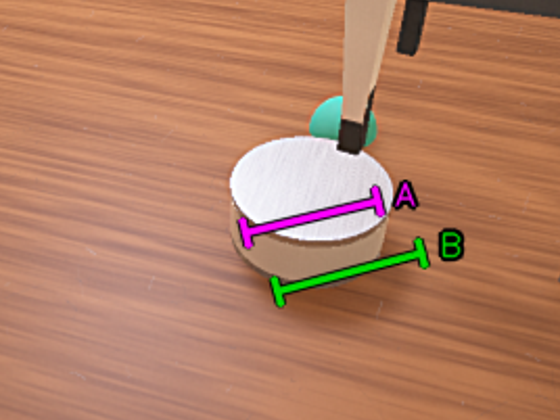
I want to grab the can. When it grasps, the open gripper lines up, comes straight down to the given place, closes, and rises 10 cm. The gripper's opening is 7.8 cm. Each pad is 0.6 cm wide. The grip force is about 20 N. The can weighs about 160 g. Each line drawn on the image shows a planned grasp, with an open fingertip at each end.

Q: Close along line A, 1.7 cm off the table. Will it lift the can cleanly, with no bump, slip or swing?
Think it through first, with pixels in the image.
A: Open fingertips: (245, 232) and (377, 201)
Way in: a finger hits the can at (247, 213).
Answer: No.
